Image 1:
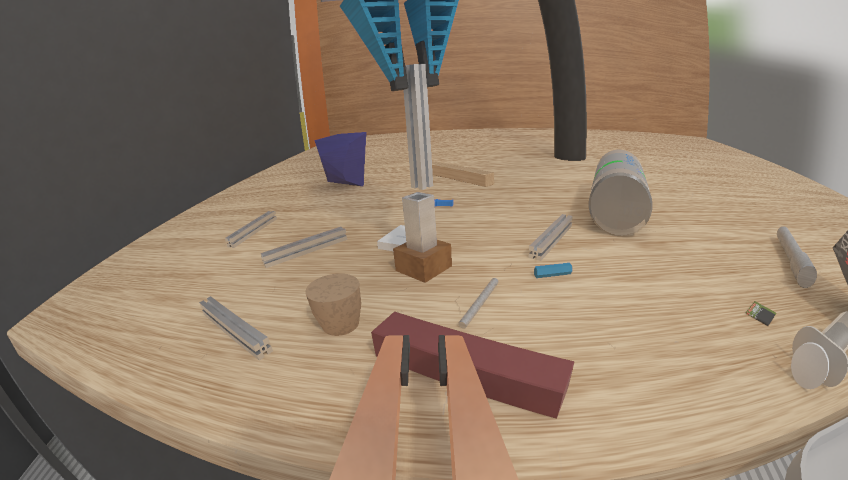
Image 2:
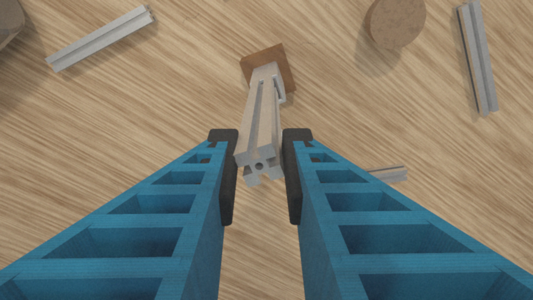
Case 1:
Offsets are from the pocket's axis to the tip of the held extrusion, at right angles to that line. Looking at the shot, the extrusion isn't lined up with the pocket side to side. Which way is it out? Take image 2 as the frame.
Left
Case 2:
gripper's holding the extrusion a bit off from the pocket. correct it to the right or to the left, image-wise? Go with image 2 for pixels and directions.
to the right
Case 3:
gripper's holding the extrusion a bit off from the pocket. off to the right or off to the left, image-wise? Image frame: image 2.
to the left
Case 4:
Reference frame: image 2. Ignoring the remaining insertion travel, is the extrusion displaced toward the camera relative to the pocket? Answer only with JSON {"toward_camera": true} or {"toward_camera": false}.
{"toward_camera": true}
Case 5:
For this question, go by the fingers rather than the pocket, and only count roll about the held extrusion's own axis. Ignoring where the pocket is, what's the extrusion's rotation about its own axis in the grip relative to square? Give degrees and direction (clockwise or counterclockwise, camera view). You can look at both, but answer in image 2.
20° counterclockwise
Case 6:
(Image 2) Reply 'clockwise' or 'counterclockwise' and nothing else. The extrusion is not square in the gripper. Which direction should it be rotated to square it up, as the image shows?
clockwise
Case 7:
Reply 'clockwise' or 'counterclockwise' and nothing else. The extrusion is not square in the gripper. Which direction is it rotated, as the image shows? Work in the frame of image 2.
counterclockwise
